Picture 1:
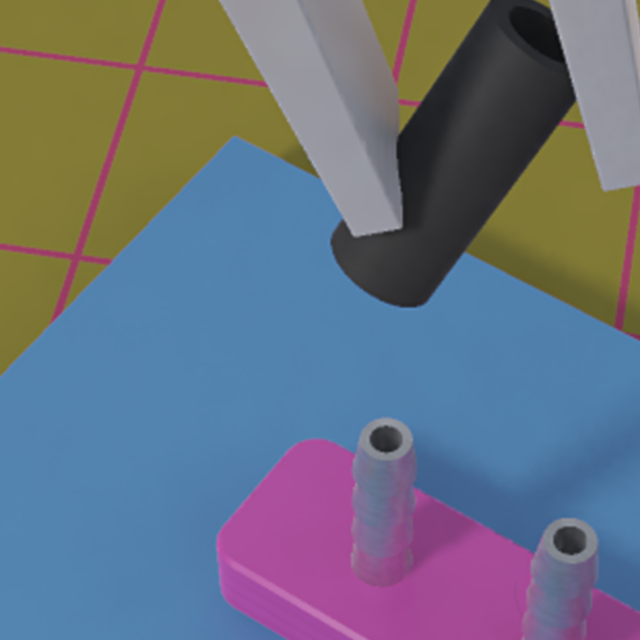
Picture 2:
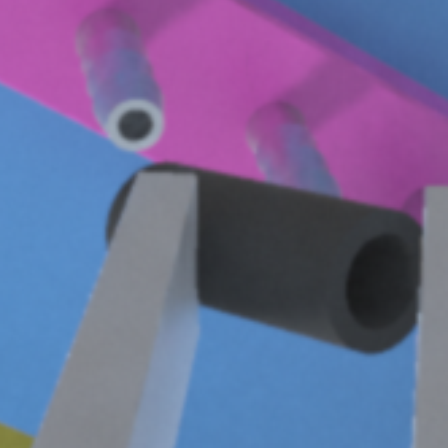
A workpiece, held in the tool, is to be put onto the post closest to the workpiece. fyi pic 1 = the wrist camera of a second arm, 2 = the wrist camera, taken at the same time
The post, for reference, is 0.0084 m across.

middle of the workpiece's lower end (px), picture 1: (380, 267)
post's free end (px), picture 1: (386, 439)
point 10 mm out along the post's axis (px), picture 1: (388, 390)
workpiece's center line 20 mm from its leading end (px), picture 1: (474, 133)
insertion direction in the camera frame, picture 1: [0.02, 0.53, 0.85]
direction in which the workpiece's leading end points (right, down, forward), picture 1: [-0.48, 0.62, 0.63]
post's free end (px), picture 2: (135, 125)
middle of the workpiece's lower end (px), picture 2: (158, 225)
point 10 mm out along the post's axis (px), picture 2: (146, 160)
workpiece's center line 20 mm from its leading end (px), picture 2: (285, 257)
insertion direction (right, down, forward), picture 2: [-0.31, -0.37, 0.88]
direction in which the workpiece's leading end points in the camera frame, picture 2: [-0.74, -0.09, 0.67]
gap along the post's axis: 30.2 mm
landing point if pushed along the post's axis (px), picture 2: (122, 109)
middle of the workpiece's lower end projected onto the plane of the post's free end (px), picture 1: (374, 425)
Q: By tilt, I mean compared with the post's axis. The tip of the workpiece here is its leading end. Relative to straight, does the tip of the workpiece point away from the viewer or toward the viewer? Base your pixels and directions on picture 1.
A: toward
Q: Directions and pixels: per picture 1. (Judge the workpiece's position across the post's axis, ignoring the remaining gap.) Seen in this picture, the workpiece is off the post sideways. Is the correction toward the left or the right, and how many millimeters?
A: Toward the right, 1.5 mm
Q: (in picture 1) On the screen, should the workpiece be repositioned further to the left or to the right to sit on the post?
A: It should be repositioned further to the right.
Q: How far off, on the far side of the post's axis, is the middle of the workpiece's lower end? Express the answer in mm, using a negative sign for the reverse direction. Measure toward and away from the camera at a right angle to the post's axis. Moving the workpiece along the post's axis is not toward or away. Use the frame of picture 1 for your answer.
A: 2.0
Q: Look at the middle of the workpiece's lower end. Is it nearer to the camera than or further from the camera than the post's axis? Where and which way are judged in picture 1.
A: further
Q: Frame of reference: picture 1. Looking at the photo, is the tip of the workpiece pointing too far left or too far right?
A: It's pointing too far left.
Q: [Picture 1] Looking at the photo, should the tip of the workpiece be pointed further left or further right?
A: It should be pointed further right.
